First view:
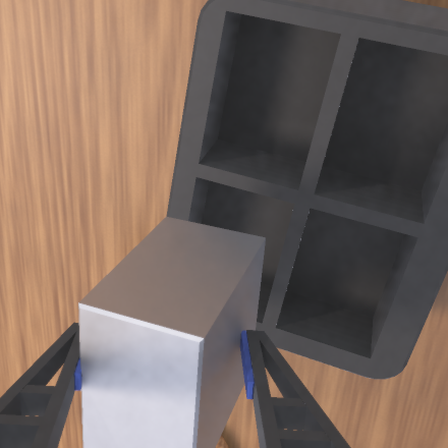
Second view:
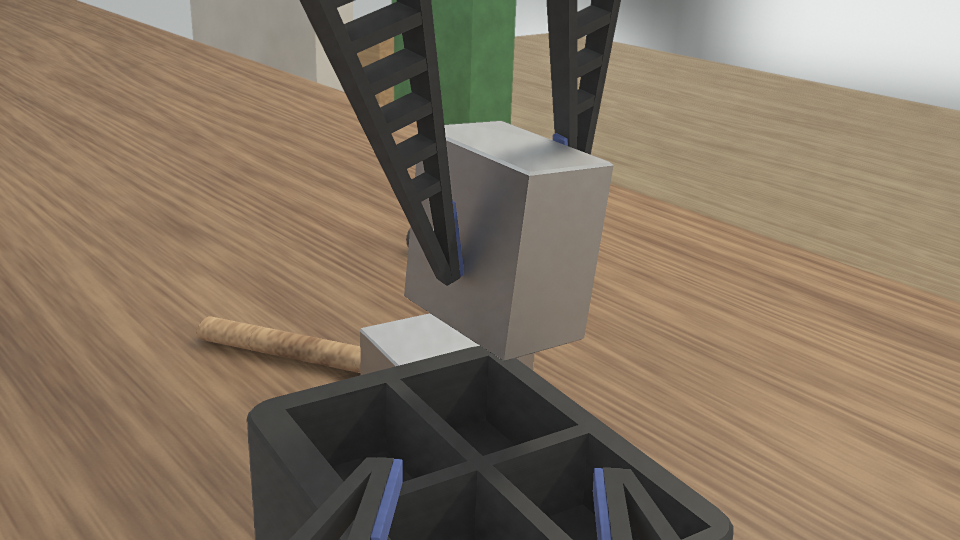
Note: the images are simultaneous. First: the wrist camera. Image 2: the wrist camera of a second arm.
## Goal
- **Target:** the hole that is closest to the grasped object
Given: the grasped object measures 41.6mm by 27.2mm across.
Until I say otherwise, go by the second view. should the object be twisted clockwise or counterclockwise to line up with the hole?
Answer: clockwise

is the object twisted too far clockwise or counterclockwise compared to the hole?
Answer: counterclockwise

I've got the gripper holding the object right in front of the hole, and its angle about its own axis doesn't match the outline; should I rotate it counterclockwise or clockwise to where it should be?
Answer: Rotate it 7.1° clockwise.

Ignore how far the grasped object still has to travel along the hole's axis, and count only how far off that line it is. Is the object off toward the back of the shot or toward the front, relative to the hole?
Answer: Toward the front

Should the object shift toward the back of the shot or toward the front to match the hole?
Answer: Toward the back

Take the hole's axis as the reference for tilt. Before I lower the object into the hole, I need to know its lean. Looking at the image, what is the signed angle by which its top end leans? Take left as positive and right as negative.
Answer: -4.6°
